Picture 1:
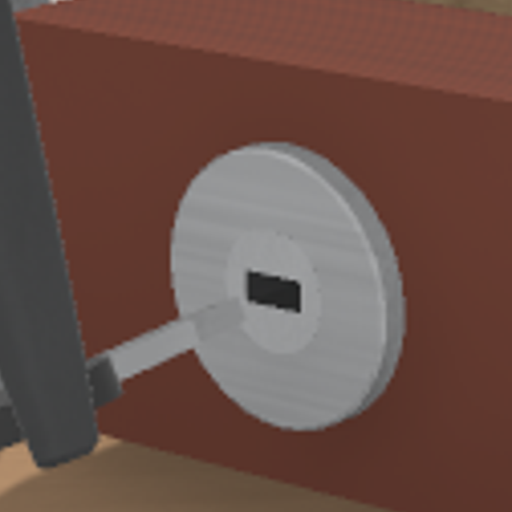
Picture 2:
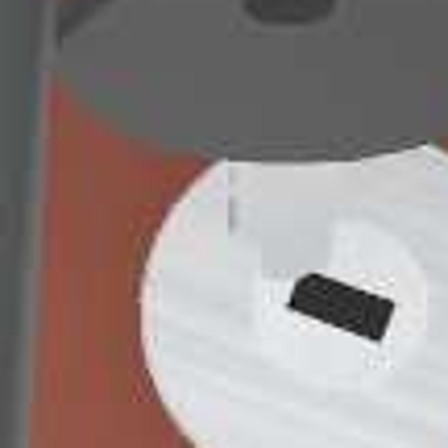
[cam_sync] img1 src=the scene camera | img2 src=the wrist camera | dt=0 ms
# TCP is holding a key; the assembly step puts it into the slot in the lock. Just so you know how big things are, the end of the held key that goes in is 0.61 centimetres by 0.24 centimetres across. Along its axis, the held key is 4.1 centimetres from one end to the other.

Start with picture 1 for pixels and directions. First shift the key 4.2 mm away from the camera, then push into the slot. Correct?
Not yet. Tilt the key's back end 3° up in the image, pivoting on its tip. Turn it 22° clockwise, as seen from its back end. Then make that move, and guide it straight in.
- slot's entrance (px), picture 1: [273, 291]
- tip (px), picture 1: [235, 310]
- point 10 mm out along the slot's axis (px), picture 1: [199, 318]
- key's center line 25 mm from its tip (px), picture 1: [41, 399]
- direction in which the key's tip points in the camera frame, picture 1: [0.64, -0.30, 0.71]
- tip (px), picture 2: [278, 263]
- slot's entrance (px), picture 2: [341, 305]
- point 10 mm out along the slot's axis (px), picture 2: [346, 264]
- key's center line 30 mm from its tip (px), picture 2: [286, 39]
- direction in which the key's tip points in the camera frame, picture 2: [0.00, 0.56, 0.83]
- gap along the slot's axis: 9.3 mm
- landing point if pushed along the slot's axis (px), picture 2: [279, 301]
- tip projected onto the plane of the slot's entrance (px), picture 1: [304, 285]
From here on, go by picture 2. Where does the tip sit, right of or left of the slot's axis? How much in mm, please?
left, 4.2 mm
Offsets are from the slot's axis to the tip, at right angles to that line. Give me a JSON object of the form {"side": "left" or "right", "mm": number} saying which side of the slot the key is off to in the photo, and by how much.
{"side": "left", "mm": 4.2}
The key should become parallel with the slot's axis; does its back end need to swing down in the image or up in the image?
down
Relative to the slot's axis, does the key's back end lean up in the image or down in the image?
up
